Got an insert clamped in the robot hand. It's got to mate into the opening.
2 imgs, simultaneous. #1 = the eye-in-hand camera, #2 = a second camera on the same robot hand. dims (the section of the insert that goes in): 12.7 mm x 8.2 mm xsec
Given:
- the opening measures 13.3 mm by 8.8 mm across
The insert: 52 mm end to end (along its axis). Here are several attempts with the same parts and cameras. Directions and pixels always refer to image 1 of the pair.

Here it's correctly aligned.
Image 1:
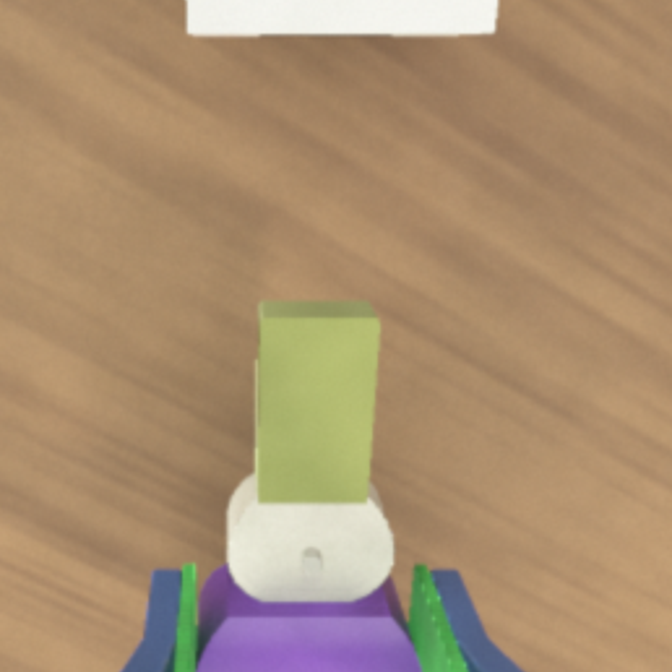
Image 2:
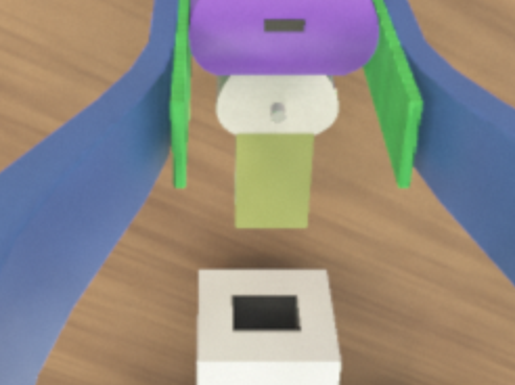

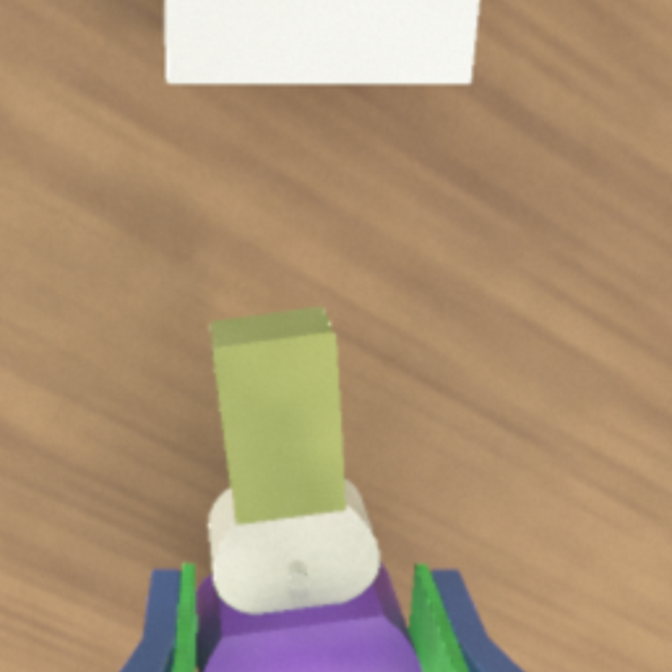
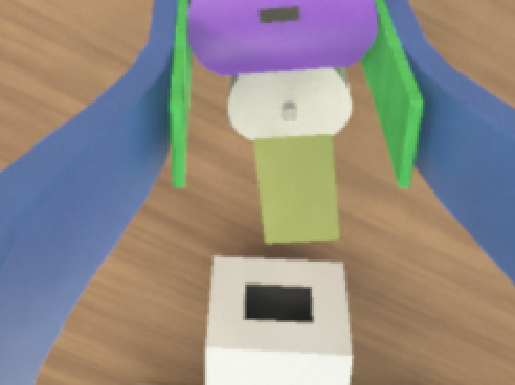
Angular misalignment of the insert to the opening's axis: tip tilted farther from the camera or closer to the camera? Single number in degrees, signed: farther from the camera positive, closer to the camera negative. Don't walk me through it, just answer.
-6.9

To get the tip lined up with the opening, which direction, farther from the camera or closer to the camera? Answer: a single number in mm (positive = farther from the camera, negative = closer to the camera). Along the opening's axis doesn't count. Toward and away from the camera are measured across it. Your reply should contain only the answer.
3.6

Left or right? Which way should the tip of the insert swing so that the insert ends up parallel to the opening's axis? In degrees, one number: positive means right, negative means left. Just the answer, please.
6.4

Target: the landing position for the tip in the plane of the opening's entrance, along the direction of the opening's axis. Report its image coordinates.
(275, 80)

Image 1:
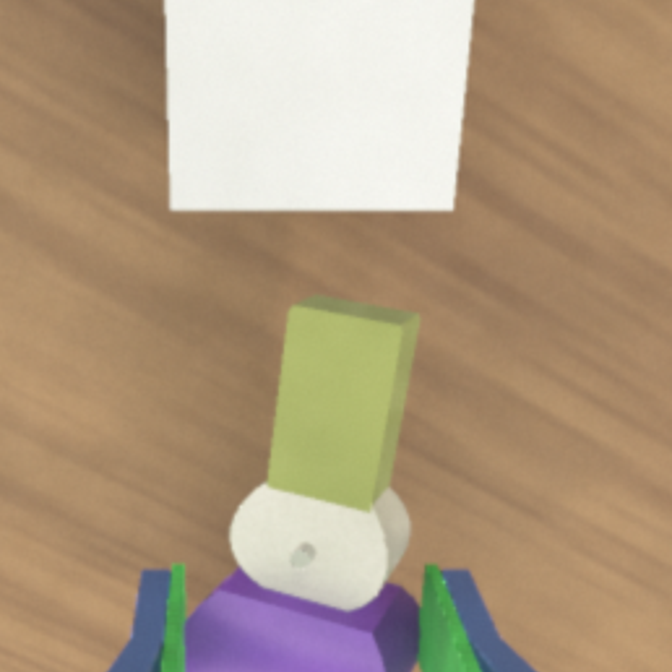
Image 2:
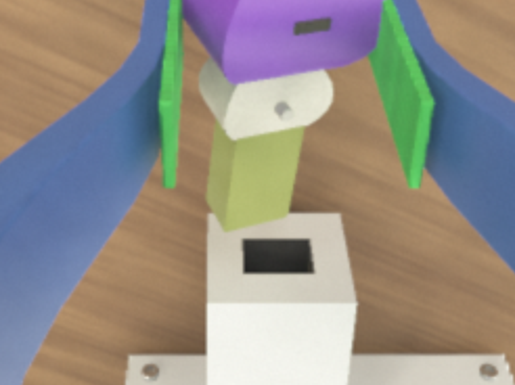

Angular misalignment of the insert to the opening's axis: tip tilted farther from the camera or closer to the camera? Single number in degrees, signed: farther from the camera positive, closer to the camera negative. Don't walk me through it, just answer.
0.8

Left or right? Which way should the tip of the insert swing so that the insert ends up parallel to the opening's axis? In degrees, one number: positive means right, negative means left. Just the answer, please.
-5.5

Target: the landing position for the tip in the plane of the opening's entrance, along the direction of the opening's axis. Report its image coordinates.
(363, 195)

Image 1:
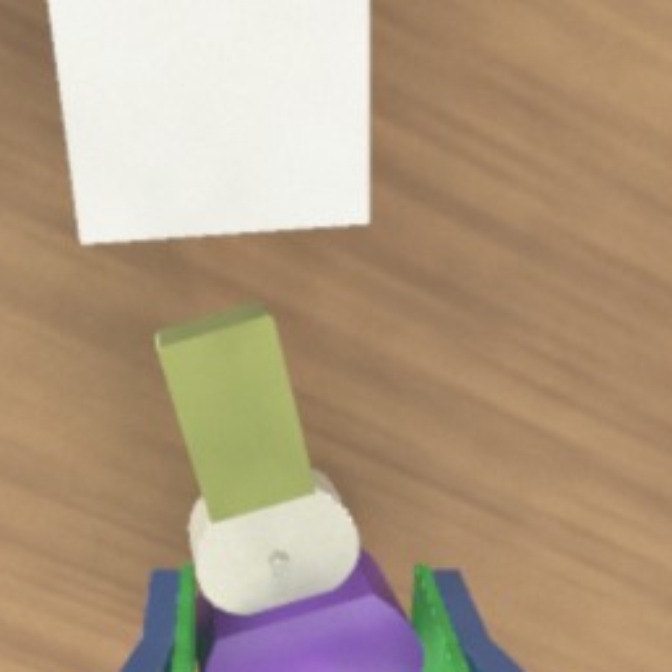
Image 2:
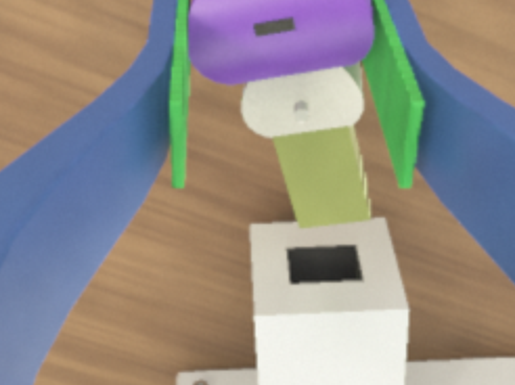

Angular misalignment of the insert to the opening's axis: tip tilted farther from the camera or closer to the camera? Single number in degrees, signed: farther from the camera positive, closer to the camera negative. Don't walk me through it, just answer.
-0.3

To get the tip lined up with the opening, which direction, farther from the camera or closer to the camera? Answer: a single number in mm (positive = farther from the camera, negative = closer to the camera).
-2.2

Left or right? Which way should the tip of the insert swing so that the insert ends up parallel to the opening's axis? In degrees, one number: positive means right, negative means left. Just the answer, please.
11.3

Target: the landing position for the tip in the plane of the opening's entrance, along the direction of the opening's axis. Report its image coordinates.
(202, 213)

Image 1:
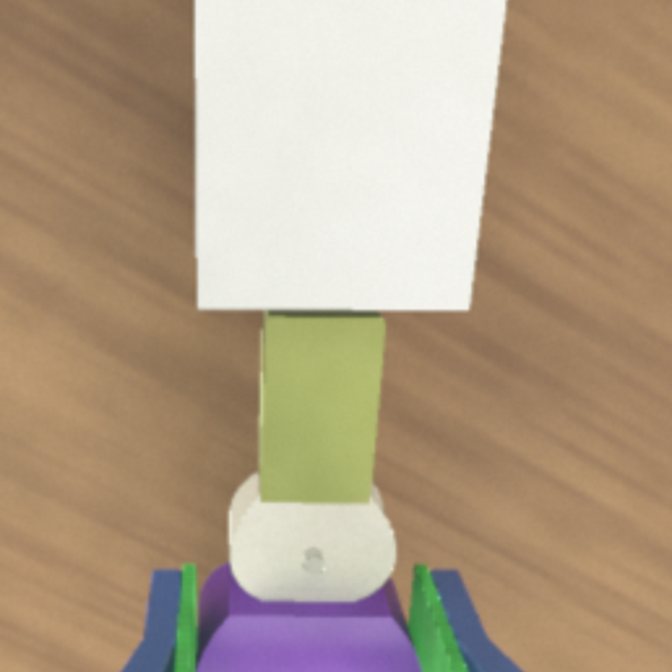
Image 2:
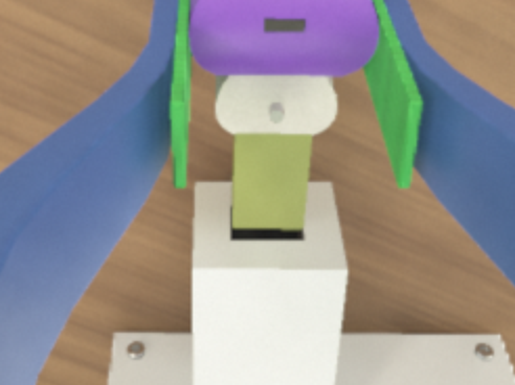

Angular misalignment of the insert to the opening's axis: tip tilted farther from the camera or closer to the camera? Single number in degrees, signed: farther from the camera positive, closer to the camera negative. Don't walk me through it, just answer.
0.0

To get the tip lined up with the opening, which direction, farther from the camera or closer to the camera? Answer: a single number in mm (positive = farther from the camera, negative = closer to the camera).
0.1

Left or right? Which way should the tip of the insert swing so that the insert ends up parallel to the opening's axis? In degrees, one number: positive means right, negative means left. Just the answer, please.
-0.4

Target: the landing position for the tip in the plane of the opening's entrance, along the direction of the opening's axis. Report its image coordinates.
(324, 285)
